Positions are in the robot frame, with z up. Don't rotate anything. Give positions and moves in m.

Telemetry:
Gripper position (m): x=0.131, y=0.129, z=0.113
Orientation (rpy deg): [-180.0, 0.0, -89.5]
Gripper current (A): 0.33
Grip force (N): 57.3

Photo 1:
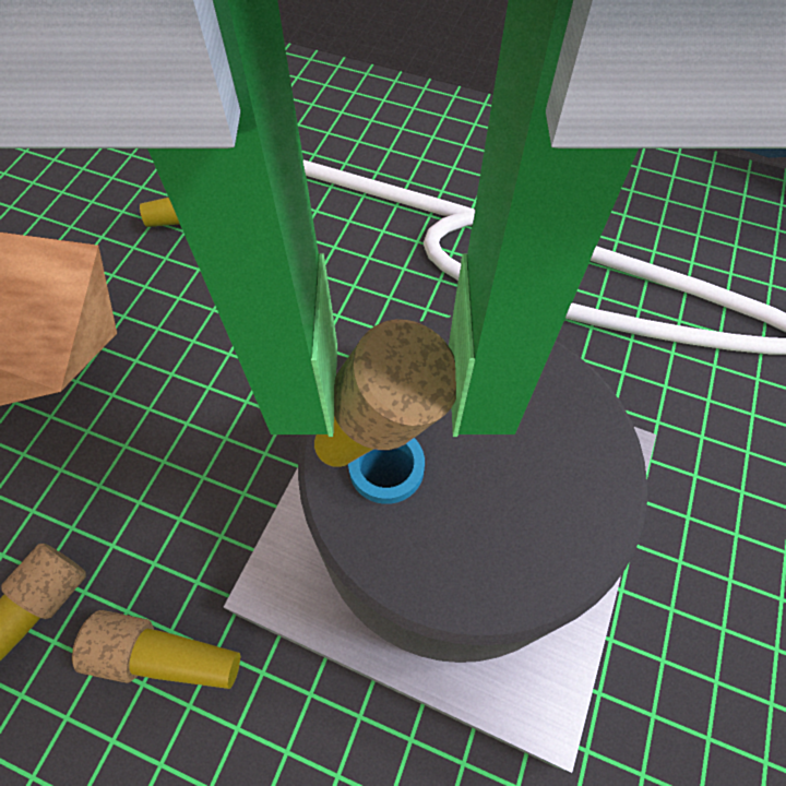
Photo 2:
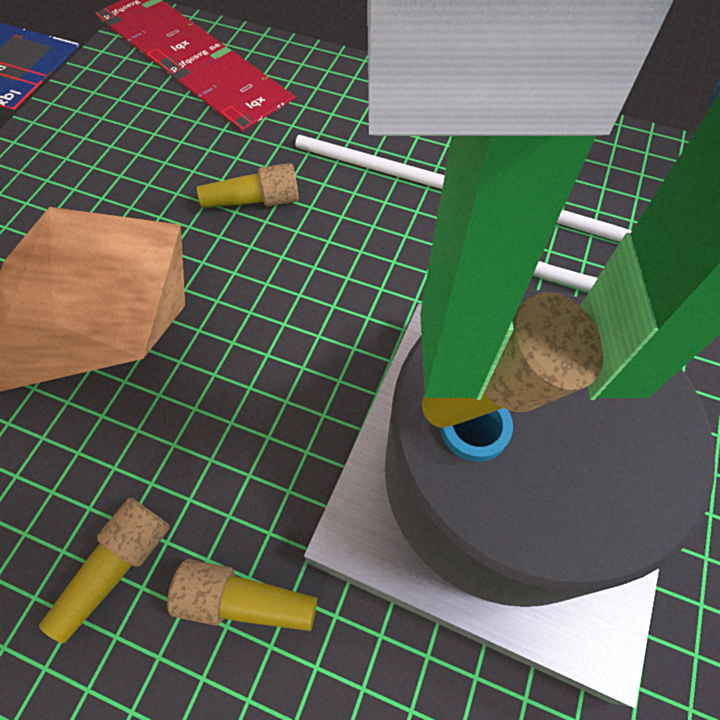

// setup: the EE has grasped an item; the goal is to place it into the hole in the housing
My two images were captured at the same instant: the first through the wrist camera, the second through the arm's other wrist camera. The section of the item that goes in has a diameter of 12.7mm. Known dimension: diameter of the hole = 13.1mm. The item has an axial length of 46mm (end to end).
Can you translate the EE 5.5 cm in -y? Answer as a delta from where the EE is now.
x=0.000, y=-0.055, z=0.000
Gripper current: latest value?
0.33 A
